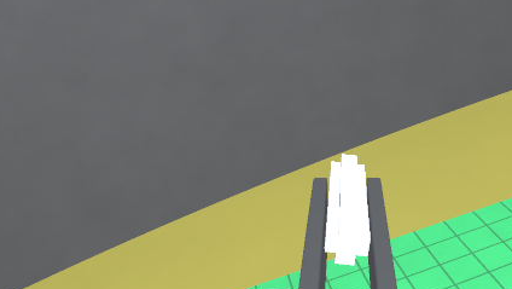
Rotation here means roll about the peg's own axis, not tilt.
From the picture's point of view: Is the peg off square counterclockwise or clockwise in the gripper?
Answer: Clockwise

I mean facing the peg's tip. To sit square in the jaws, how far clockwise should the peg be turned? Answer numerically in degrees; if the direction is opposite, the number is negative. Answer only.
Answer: 7.6

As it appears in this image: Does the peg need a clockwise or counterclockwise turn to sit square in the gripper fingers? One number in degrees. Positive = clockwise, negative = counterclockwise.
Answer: -7.6

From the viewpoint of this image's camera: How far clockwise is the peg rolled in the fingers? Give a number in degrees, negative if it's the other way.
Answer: 7.6
